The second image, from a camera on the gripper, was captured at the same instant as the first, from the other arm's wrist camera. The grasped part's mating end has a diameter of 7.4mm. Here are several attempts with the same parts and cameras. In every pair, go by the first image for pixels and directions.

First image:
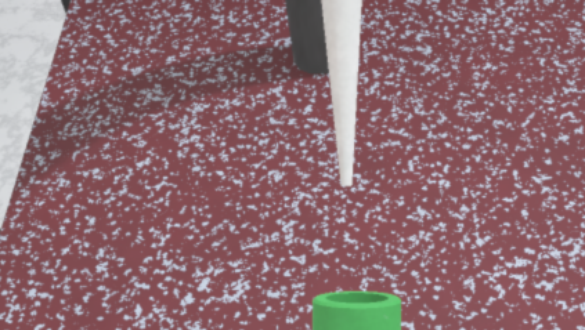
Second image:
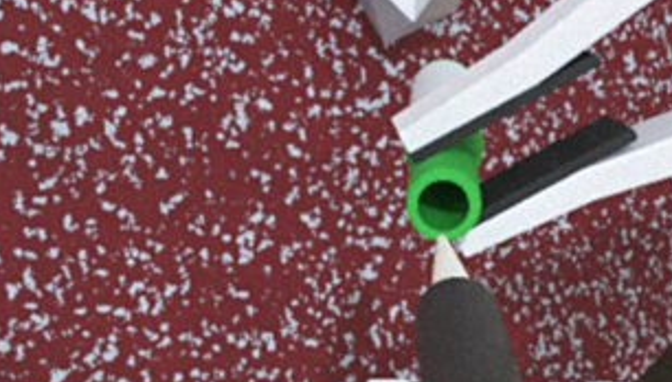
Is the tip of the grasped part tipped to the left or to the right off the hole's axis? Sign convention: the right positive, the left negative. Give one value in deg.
2
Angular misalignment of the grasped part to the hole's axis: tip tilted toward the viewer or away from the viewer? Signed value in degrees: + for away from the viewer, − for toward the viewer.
3
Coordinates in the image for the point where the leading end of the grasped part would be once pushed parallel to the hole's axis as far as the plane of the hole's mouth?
(346, 296)
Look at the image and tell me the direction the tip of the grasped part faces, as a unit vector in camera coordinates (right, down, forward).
[0.03, 0.97, 0.25]

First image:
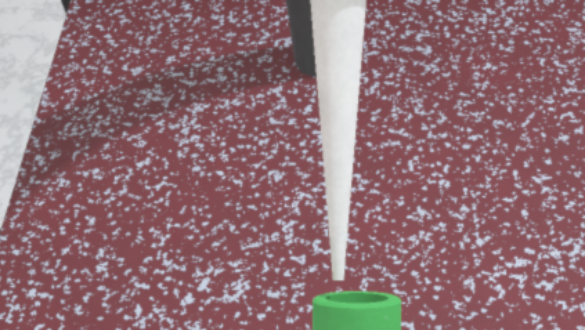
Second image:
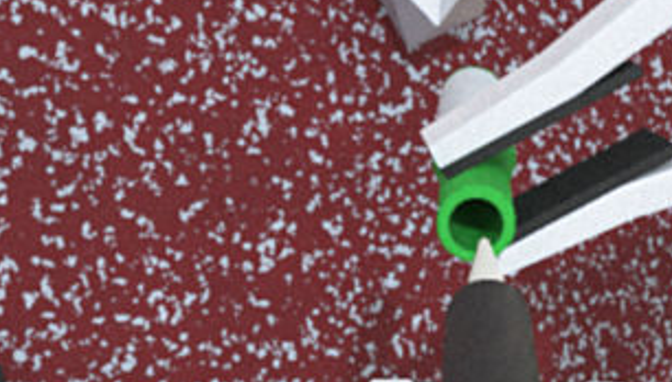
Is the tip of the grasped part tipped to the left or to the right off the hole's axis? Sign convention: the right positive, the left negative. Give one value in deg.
0
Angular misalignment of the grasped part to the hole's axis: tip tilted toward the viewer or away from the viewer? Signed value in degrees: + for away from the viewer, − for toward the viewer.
0
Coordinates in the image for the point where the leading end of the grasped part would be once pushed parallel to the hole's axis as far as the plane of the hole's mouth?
(338, 297)
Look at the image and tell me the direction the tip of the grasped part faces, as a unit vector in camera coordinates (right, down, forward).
[0.00, 0.98, 0.20]
